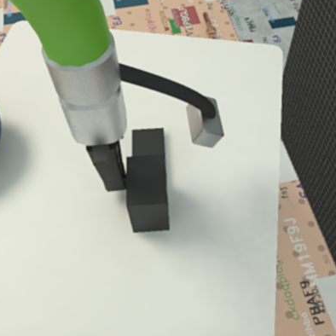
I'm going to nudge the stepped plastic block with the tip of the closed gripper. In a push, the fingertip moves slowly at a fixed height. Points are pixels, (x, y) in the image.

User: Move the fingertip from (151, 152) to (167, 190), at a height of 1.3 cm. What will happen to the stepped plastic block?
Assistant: It slides, and turns clockwise by about 15° (seen from above).
